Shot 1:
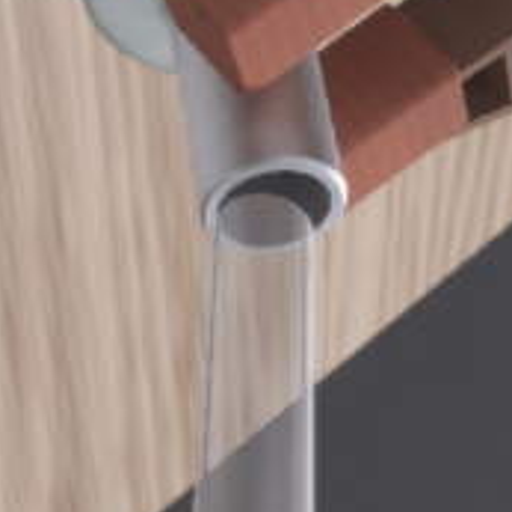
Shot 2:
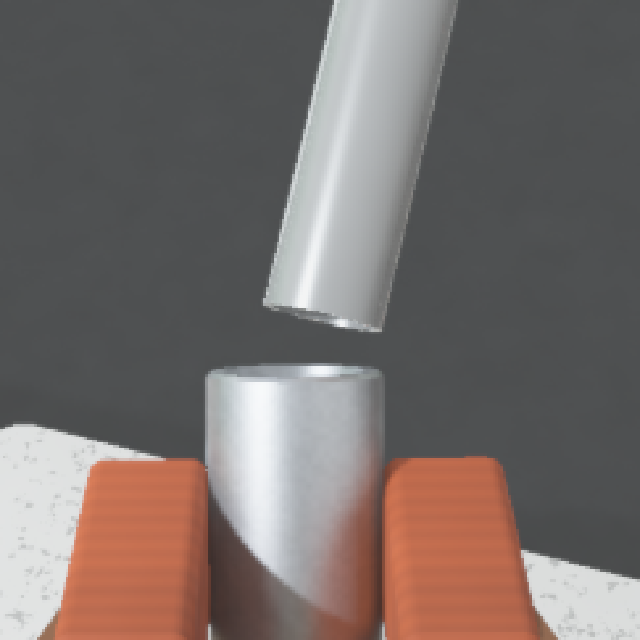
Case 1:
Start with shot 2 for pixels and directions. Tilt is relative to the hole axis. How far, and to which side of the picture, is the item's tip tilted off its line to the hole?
13° to the left
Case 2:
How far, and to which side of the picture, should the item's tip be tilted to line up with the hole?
13° to the right
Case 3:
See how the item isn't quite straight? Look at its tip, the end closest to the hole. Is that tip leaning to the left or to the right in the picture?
Left
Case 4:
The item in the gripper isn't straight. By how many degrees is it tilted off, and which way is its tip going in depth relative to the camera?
7°, tip toward the camera
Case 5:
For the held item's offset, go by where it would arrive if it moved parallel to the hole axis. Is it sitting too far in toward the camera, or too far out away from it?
Too far out away from it
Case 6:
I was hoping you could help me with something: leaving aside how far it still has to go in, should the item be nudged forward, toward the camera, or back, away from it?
forward
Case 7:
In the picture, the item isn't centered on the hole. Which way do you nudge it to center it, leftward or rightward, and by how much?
Leftward, 2.5 mm
